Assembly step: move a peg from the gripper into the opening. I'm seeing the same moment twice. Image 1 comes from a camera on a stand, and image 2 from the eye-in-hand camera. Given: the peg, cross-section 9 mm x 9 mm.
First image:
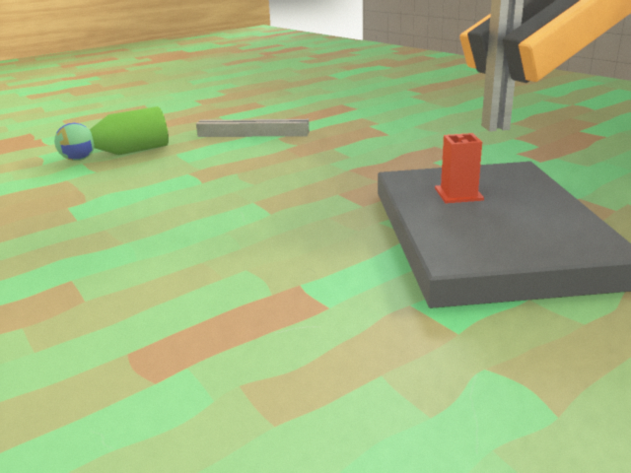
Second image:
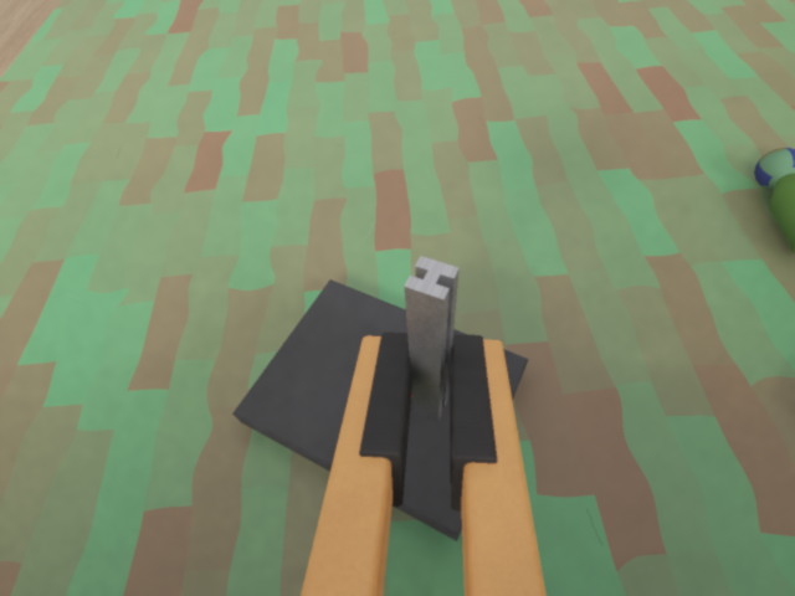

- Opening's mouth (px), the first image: (462, 138)
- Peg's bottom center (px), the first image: (495, 127)
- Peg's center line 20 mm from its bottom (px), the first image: (499, 80)
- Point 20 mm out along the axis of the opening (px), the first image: (465, 89)
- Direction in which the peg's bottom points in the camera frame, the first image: [0.05, 0.89, 0.45]
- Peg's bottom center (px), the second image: (430, 406)
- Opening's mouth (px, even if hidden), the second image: (425, 354)
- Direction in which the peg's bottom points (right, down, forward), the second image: [0.06, 0.57, 0.82]
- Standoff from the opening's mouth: 0.4 mm
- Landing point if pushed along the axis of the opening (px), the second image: (430, 406)
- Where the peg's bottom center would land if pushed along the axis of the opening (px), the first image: (495, 128)
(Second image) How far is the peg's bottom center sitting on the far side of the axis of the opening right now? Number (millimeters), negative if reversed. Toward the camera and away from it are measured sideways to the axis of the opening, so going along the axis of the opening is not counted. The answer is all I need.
-20.0
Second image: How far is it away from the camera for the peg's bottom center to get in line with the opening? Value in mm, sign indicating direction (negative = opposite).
20.0
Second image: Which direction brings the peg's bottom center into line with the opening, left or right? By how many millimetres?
1.8 mm left
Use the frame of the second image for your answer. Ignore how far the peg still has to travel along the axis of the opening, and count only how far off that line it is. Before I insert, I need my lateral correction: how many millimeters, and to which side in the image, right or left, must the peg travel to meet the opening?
1.8 mm, left
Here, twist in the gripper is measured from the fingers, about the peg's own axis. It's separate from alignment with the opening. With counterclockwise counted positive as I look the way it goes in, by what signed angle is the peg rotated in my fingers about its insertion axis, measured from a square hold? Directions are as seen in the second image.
-21°
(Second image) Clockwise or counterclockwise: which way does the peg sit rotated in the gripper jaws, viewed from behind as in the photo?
Clockwise
